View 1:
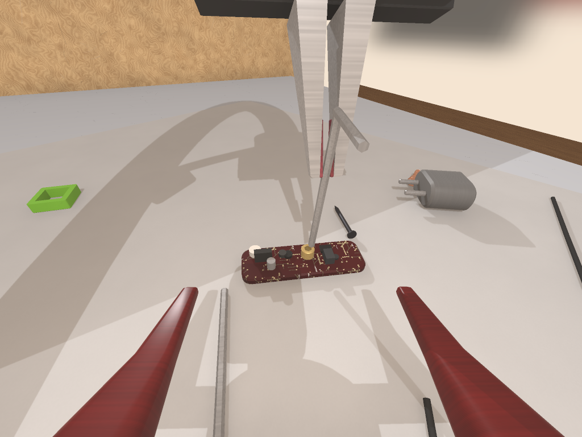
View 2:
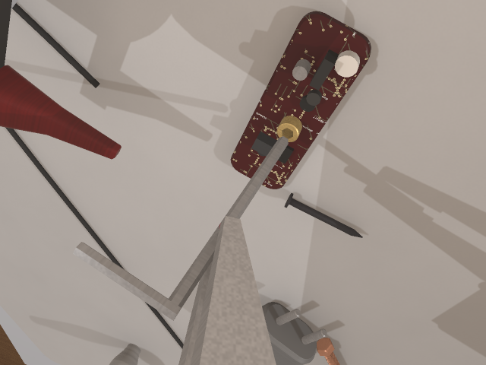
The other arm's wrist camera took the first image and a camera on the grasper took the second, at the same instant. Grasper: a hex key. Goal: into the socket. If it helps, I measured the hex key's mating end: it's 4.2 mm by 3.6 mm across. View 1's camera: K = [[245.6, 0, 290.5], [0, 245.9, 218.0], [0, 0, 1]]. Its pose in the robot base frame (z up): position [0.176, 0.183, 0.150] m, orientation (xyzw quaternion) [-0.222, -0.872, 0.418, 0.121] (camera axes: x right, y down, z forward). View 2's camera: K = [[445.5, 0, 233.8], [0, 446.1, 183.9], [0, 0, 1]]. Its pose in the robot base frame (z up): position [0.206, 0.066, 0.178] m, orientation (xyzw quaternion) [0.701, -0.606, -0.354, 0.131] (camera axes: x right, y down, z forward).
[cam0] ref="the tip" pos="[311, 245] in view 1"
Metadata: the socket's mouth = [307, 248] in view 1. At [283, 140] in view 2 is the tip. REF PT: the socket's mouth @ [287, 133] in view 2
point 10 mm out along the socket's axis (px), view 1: [309, 236]
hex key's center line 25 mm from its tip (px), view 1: [317, 216]
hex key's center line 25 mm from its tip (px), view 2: [258, 178]
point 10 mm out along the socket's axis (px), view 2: [280, 148]
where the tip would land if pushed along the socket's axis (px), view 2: [285, 137]
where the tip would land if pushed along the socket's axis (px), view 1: [310, 248]

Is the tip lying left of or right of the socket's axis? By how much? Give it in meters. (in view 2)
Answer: 0.0001 m left

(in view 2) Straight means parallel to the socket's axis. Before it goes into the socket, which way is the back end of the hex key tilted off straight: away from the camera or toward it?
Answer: The back end is tilted 1.9° away from the camera.

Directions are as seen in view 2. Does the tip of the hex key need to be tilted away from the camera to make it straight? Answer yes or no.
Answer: yes

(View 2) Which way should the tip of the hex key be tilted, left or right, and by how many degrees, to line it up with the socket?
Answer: Left, 5.2 degrees

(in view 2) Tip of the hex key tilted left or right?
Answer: Right

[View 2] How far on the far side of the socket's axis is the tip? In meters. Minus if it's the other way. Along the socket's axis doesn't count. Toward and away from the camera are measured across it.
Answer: 0.0019

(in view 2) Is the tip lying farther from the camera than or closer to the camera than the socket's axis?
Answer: farther

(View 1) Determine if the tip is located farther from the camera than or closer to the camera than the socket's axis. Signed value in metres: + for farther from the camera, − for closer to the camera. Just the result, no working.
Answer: 0.0006

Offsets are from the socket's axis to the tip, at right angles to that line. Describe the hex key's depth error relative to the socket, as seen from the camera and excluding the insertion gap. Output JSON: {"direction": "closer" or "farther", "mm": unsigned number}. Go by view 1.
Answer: {"direction": "farther", "mm": 0.6}
